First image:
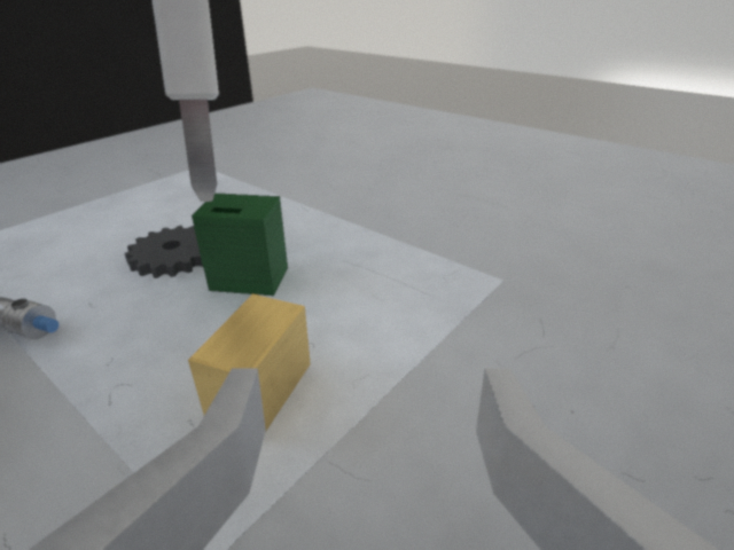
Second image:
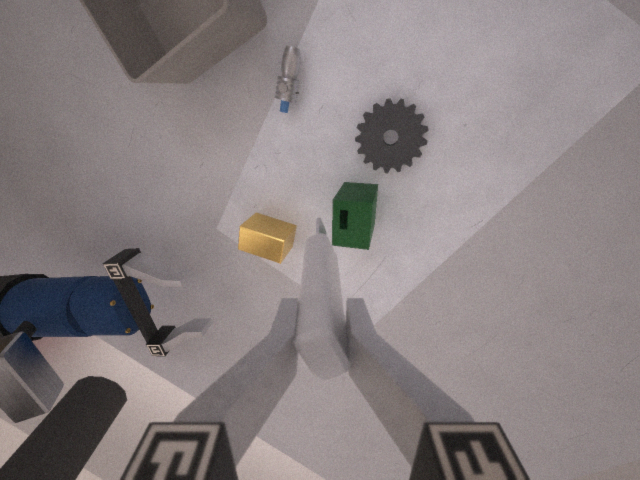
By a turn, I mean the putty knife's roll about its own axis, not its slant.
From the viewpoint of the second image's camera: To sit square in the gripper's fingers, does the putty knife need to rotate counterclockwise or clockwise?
clockwise

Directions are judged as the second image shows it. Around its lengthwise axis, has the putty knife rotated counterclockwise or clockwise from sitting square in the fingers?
counterclockwise
